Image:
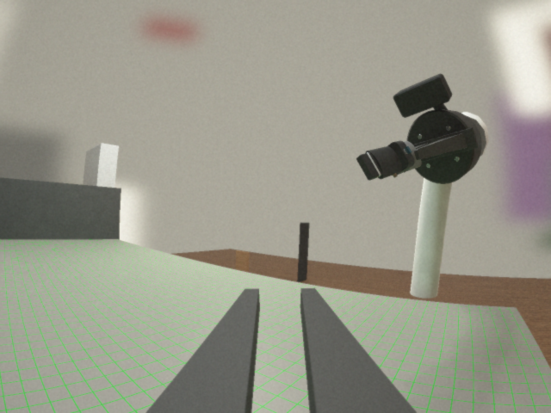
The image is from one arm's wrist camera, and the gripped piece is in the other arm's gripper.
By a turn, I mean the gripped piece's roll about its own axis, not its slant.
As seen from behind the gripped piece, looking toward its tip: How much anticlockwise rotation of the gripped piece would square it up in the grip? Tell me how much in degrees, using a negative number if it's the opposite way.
18

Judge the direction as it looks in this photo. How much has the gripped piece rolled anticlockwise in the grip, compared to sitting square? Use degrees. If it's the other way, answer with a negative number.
18

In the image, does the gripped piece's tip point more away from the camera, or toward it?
Toward

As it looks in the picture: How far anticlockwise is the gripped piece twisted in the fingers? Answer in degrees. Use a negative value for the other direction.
18
